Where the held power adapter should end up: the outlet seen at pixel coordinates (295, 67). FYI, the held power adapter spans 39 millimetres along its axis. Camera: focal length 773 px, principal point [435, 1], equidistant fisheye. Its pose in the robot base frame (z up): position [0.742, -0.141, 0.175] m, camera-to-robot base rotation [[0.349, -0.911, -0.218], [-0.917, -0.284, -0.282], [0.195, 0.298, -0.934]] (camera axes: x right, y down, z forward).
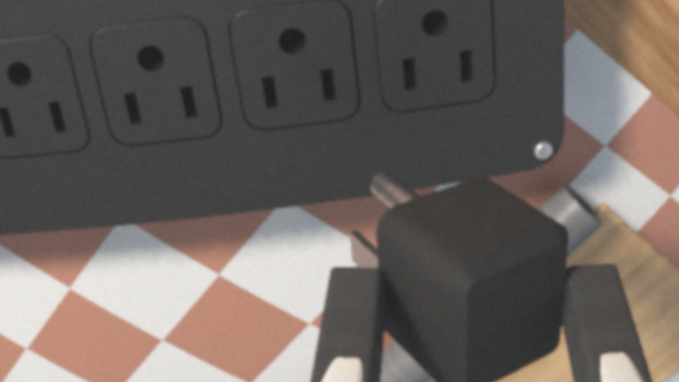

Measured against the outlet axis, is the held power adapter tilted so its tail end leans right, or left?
right

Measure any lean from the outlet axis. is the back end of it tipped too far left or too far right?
right

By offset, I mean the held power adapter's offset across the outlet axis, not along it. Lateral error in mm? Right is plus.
12 mm
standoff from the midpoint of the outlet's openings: 35 mm
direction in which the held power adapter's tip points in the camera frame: [-0.55, -0.21, 0.81]

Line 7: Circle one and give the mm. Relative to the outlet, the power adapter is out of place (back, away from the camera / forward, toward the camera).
Back, away from the camera, 17 mm
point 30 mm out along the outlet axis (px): [300, 130]
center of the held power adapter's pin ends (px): [382, 210]

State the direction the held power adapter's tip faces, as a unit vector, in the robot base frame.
[-0.18, 0.34, -0.93]
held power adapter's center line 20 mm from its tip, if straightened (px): [399, 276]

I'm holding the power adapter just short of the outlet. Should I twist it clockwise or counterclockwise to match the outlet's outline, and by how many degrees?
Counterclockwise, 4 degrees.

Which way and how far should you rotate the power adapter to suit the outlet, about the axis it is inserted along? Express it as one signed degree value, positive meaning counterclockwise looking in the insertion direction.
+4°

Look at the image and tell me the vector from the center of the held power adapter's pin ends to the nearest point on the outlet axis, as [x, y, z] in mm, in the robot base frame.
[9.5, 18.1, 0.0]
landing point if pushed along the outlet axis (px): [361, 126]
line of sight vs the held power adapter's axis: 41 deg

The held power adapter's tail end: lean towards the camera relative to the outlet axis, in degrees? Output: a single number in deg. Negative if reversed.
0

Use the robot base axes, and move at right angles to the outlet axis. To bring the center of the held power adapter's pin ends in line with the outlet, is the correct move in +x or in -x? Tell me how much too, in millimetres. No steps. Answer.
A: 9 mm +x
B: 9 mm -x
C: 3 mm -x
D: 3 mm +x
A
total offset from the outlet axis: 20 mm
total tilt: 22 deg
